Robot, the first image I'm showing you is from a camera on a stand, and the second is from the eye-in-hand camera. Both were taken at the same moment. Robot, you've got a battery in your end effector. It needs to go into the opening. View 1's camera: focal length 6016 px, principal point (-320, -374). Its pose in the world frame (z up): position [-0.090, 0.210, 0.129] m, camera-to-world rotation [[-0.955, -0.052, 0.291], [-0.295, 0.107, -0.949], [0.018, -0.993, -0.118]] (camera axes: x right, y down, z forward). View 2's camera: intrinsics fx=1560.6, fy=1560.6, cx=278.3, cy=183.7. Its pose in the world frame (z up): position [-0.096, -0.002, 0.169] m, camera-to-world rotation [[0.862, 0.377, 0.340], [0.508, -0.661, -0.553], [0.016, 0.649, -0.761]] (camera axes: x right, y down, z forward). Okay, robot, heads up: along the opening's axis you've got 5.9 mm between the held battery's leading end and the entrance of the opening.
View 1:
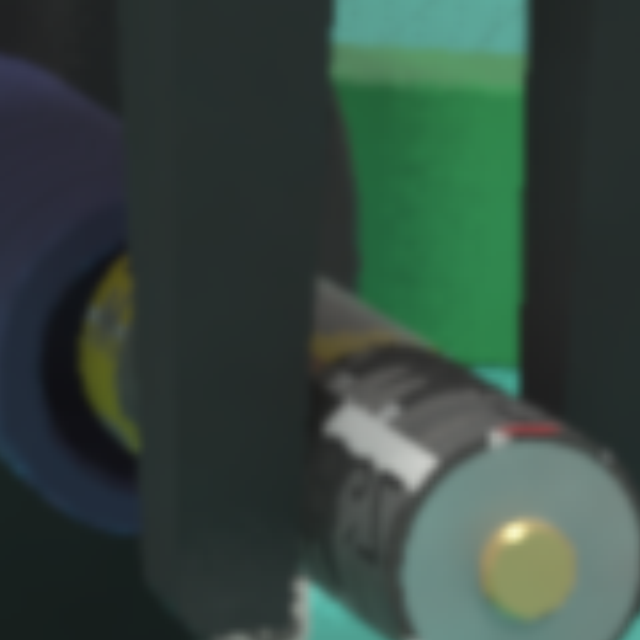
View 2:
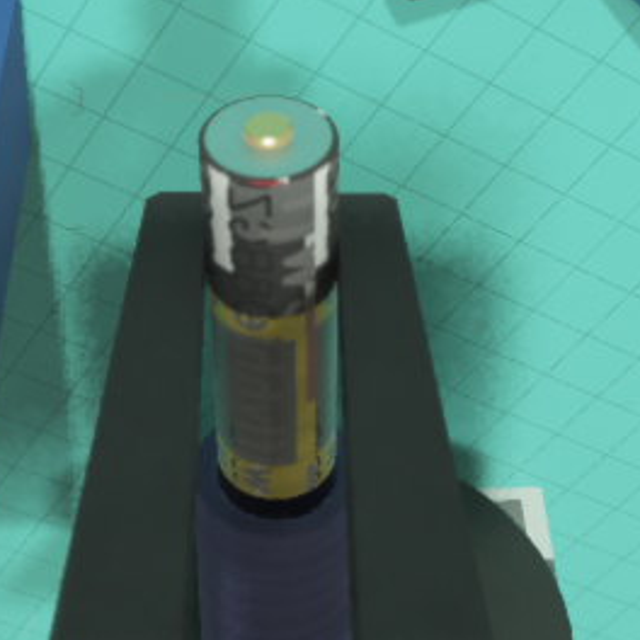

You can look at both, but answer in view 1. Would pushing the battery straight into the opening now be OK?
No. Move the battery 2.5 mm toward the bottom of the picture. Then guide it straight in.
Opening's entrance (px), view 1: (164, 363)
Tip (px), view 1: (196, 344)
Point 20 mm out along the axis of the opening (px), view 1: (274, 447)
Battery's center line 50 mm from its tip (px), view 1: (522, 566)
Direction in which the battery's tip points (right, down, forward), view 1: [-0.25, -0.11, 0.96]
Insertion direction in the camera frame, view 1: [-0.23, -0.12, 0.97]
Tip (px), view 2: (276, 453)
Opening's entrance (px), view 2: (276, 468)
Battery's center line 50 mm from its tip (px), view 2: (268, 135)
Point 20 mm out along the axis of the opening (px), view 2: (276, 358)
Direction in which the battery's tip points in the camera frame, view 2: [0.02, 0.75, 0.66]
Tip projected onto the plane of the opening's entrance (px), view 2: (276, 483)
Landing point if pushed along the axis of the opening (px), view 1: (165, 321)

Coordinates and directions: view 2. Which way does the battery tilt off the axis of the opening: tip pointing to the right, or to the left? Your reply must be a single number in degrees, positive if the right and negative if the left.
+1
